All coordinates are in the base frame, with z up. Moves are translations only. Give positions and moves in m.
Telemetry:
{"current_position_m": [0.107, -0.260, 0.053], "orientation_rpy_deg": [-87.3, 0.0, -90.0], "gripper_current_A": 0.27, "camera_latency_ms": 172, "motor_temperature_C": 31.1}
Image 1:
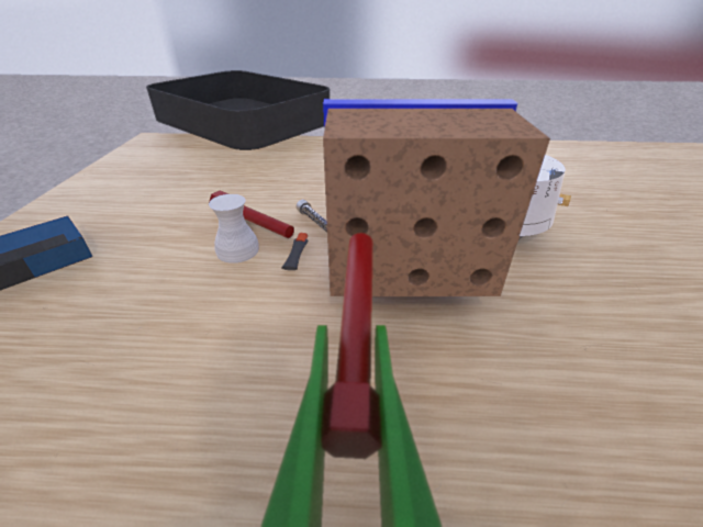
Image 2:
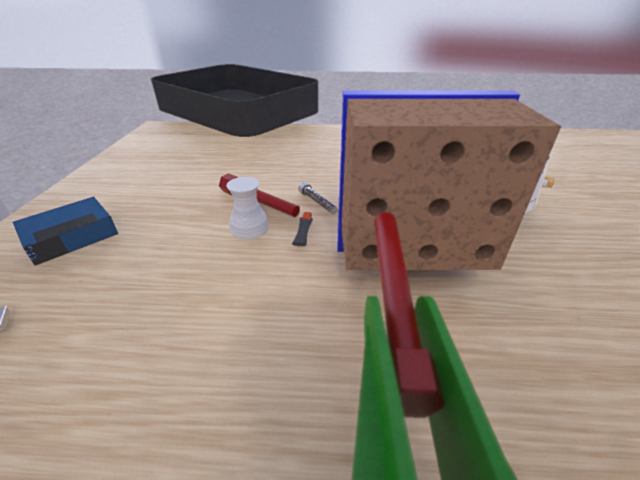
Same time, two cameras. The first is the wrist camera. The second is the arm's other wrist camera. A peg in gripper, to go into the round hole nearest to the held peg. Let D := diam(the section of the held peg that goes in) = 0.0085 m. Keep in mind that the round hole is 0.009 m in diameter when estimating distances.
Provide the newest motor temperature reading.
31.1 C
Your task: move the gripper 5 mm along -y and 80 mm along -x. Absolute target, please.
[0.027, -0.265, 0.053]
